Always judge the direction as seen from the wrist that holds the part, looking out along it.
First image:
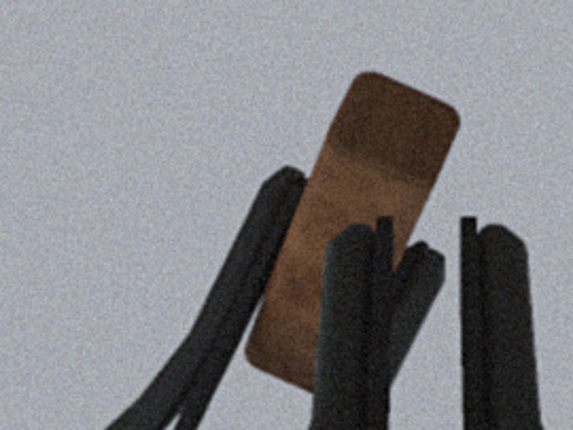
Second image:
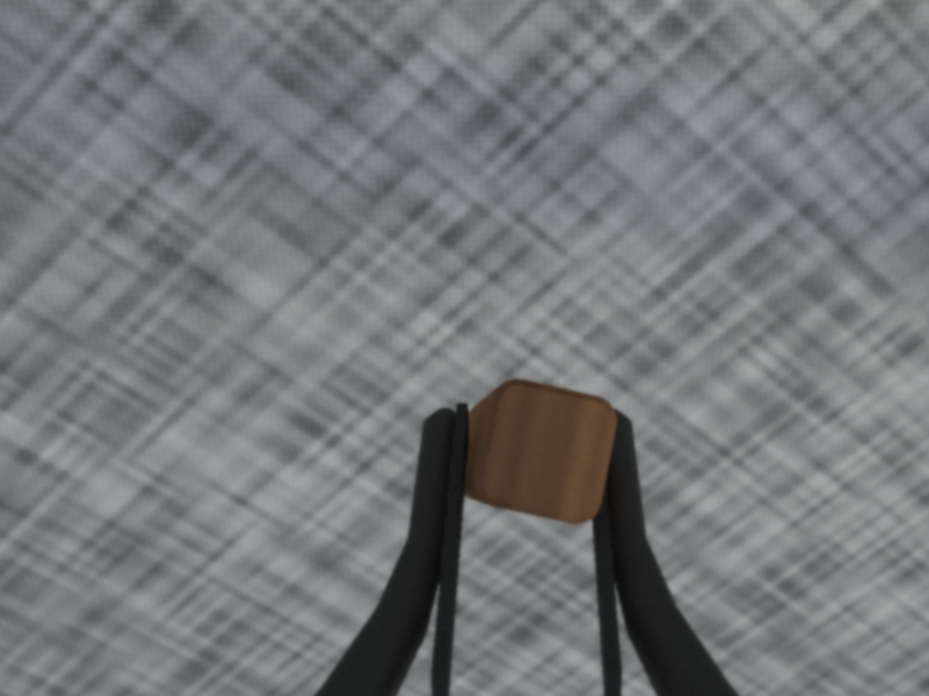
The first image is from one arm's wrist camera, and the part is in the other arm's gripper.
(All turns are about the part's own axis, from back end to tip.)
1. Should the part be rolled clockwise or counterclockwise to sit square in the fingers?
Counterclockwise
